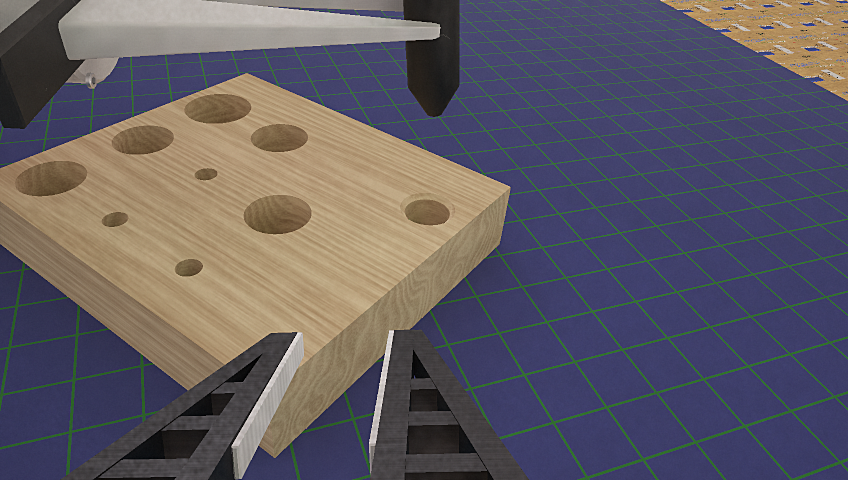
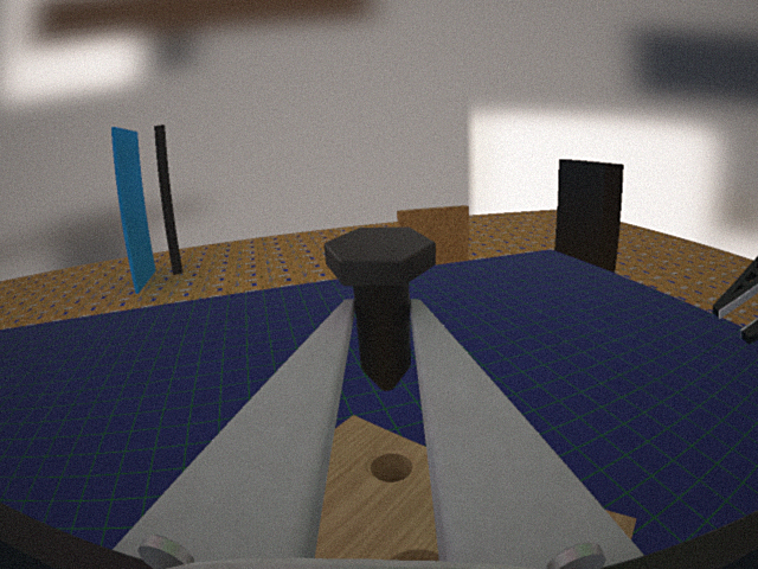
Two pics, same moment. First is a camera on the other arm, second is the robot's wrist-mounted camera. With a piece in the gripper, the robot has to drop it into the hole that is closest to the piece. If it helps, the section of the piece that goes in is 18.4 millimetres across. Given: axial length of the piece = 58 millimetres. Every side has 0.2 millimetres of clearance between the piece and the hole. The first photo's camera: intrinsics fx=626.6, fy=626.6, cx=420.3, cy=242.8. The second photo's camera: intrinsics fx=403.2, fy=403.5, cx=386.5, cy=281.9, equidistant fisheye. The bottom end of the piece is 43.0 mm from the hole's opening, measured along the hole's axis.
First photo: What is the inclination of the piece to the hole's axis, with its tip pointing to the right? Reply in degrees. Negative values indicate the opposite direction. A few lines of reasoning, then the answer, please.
Tip at [434, 113]
30 mm back along its center line: [432, 32]
If it were straight, that would be at [442, 32]
The difference has a component of 10.2 px to the left
At about 2.96 px/mm, that's 10.2 / 2.96 = 3.4 mm
Its top leans asin(3.4 / 30) = 7° that way, so its tip points to the right
Final answer: +7
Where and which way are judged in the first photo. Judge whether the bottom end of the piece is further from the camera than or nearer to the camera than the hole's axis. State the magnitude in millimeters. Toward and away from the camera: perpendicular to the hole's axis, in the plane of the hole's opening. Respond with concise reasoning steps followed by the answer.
The first photo: tip at [434, 113], hole at [427, 208]
The second photo: tip at [387, 386], hole at [391, 464]
Let g be the gap along the axis, d the offset away from the first photo's camera, and s the offset to the right in the first photo
s ≈ -1.0 mm
In the first photo it looks 35.1 mm out along the axis: 0.81 g + 0.58 d = 35.1
In the second photo it looks -0.2 mm across the axis (right is positive): -0.99 d + 0.11 s = -0.2
Solving: g = 43.3 mm, d = 0.1 mm
Final answer: Further, 0.1 mm
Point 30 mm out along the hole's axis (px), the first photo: [434, 144]
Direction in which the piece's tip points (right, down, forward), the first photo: [0.04, 0.78, 0.62]
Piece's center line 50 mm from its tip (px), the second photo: [379, 264]
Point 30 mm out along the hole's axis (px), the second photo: [388, 411]
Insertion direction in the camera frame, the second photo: [0.04, 0.95, 0.32]
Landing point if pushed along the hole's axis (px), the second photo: [391, 465]
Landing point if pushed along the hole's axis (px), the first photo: [425, 208]
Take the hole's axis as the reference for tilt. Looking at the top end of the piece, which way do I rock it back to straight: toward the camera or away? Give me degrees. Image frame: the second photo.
Away from the camera, 7°
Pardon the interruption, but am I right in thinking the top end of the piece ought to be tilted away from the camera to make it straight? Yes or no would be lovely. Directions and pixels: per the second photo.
Yes
